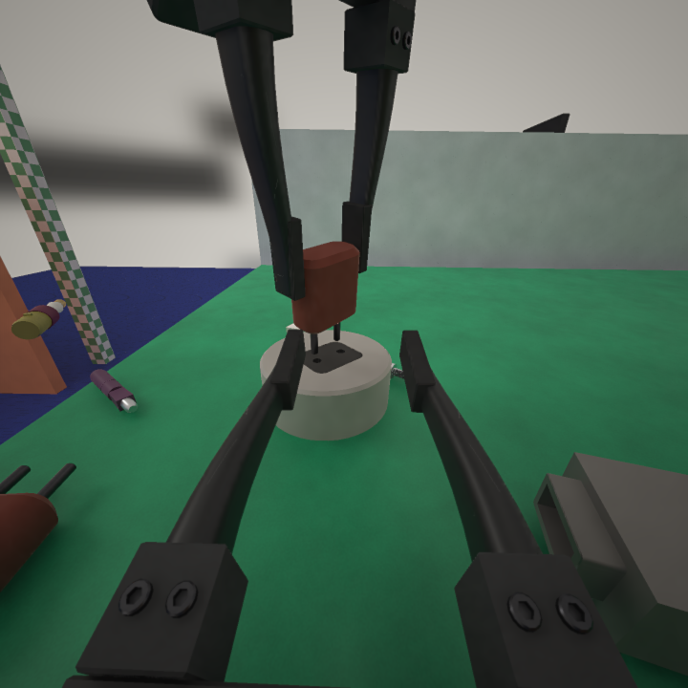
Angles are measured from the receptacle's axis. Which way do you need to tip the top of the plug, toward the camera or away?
away

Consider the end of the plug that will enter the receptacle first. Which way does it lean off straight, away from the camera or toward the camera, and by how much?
Away from the camera, 10°

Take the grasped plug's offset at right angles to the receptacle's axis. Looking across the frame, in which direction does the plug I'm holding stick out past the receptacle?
To the left.

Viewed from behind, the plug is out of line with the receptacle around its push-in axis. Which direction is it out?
Counterclockwise

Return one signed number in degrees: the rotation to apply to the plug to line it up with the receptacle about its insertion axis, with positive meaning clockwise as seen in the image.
6

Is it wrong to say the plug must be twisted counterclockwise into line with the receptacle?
Yes
